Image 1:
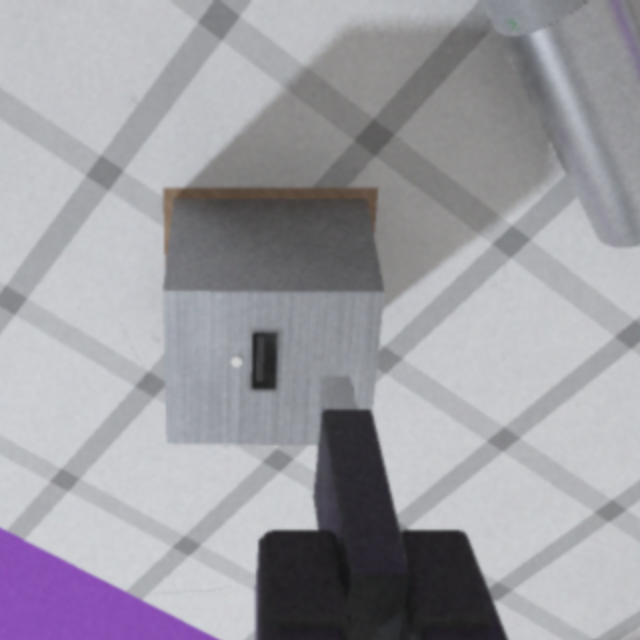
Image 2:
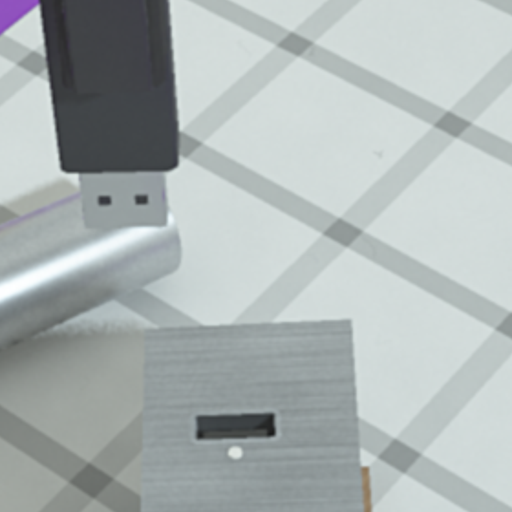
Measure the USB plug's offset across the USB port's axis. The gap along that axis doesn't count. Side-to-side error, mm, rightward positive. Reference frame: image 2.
-12.4 mm
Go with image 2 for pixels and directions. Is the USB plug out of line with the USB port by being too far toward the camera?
No
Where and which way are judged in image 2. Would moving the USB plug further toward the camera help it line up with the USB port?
Yes
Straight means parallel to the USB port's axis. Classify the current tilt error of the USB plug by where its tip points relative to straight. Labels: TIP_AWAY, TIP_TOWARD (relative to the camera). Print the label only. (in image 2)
TIP_TOWARD
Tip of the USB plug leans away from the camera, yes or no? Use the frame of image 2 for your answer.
No
